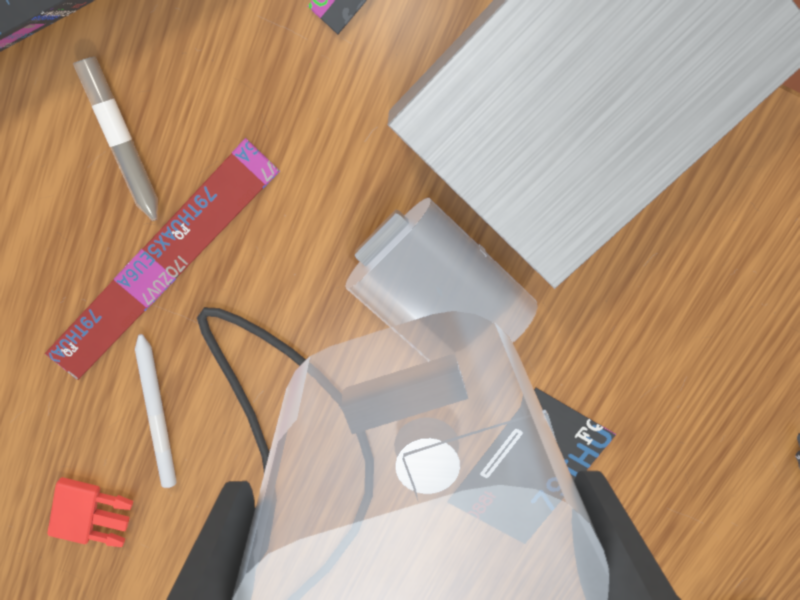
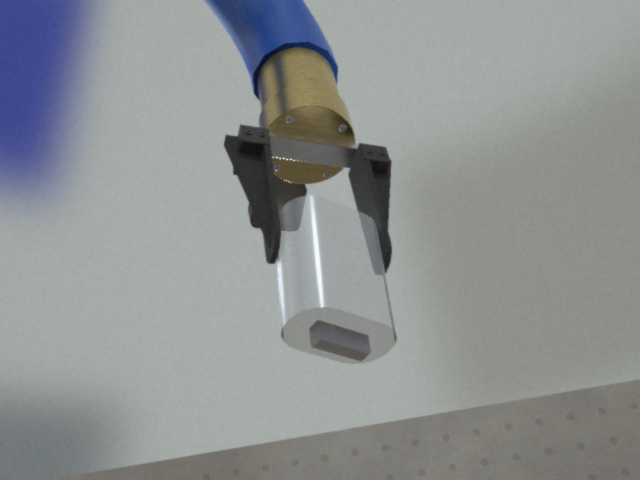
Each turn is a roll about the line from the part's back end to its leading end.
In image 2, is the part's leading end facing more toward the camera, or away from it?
toward

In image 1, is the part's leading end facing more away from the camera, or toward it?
away

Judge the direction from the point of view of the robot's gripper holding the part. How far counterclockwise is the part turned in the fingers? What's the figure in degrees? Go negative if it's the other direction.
17
